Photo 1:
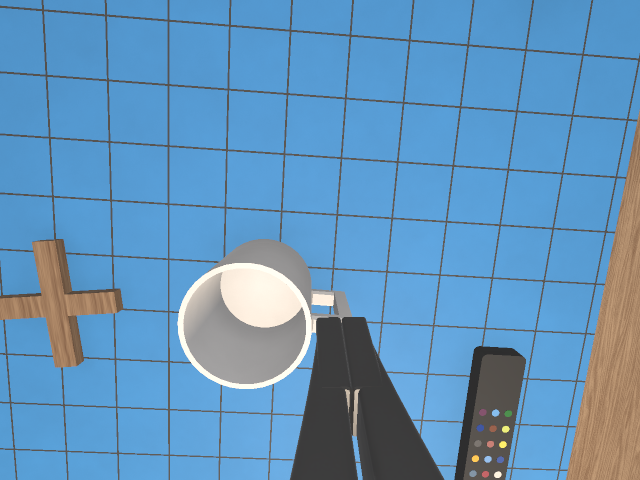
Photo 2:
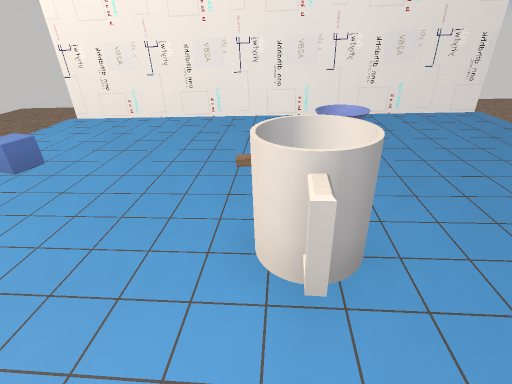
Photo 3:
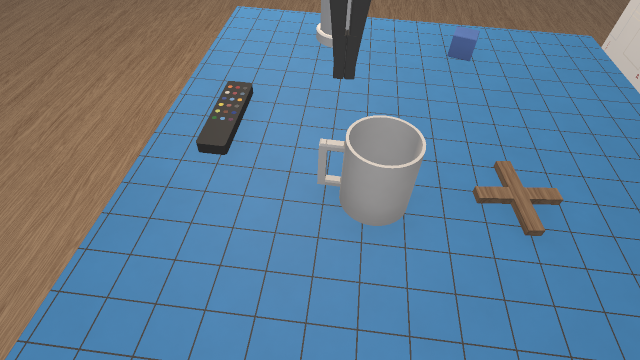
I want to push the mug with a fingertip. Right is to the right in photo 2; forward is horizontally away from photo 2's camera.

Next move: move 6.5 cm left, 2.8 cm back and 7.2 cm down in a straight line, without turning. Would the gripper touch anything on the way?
No.
